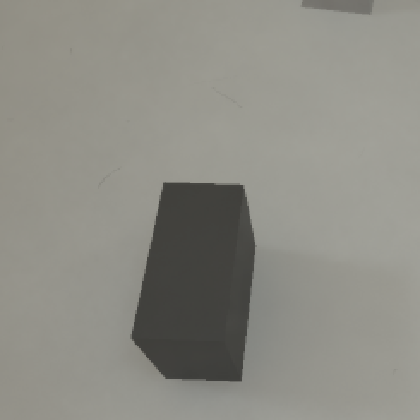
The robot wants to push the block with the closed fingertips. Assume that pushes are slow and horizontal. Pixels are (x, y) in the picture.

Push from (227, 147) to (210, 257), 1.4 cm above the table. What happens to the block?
It slides along with almost no turn.
